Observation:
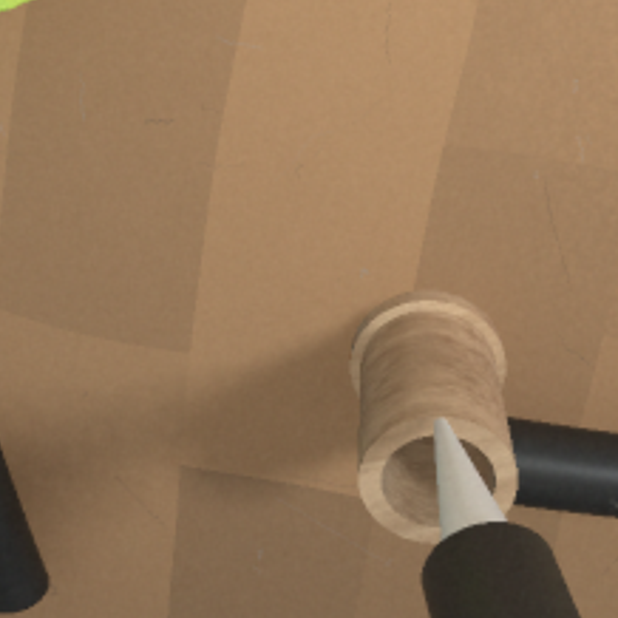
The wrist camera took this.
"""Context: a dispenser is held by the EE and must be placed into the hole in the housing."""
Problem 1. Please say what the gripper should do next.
Swing the dispenser's back end 6° left, pivoting on its tip. Move the dispenser 1.37 cm farther from the camera. Then guide it straight in.
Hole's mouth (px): (438, 482)
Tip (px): (440, 424)
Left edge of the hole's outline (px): (381, 485)
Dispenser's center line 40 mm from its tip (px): (489, 576)
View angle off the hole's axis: 35°
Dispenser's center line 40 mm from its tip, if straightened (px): (457, 578)
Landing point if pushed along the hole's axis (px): (439, 414)
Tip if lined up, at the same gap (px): (439, 492)
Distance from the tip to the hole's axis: 1.38 cm
